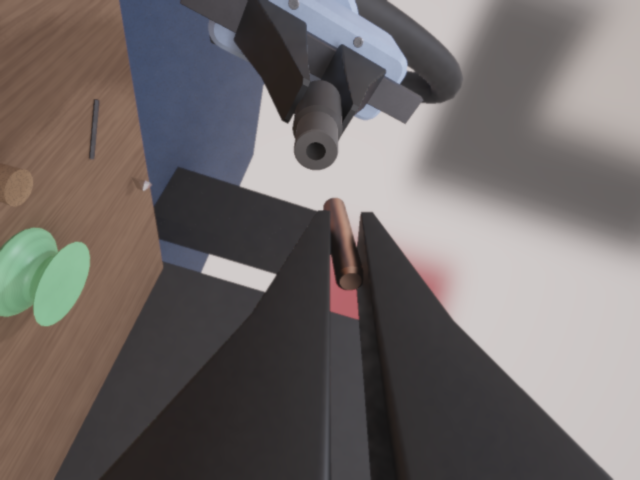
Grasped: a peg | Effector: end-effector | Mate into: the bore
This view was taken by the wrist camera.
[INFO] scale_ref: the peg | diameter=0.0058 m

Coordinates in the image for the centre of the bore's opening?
(315, 151)
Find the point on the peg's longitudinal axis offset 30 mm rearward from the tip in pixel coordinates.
(349, 275)
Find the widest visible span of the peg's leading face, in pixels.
16 px
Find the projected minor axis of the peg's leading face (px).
14 px
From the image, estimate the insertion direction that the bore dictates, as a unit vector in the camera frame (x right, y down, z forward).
[0.03, -0.64, 0.77]
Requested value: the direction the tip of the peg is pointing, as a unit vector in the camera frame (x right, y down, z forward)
[-0.07, -0.53, 0.85]
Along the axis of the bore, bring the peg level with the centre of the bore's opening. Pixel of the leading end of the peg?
(333, 159)
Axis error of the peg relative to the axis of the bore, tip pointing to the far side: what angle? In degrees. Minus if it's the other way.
8.2
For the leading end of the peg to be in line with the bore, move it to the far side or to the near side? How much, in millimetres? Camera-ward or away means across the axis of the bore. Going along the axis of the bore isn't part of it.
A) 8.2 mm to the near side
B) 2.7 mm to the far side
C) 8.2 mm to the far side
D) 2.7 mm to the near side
D
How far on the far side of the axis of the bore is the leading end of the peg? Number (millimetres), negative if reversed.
2.7
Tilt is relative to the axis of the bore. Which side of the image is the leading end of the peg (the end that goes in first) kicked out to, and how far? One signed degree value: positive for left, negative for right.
5.3°
